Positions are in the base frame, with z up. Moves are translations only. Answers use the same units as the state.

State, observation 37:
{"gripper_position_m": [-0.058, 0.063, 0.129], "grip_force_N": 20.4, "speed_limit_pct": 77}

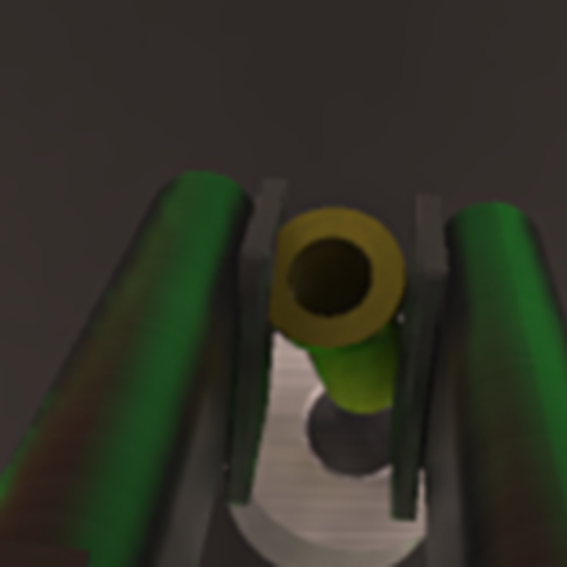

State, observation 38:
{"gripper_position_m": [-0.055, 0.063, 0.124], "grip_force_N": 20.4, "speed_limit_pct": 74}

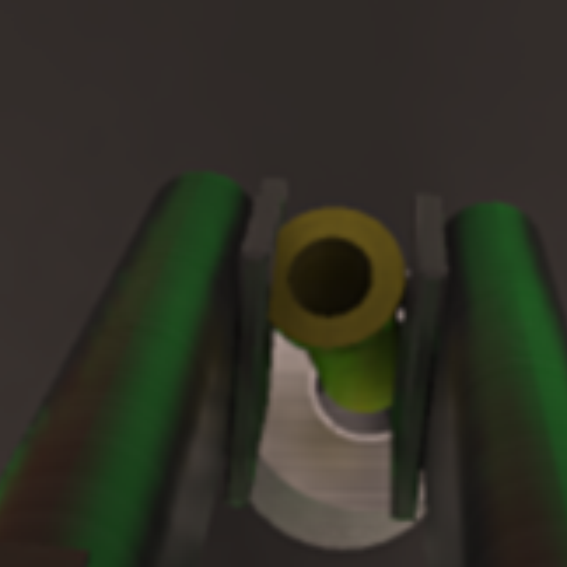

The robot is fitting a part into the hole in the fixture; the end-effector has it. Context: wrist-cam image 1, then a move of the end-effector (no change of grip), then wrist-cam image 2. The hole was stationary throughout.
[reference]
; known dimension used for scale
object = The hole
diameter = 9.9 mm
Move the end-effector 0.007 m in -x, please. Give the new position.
[-0.062, 0.063, 0.124]
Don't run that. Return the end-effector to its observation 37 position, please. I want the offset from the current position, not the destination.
[-0.003, 0.000, 0.005]
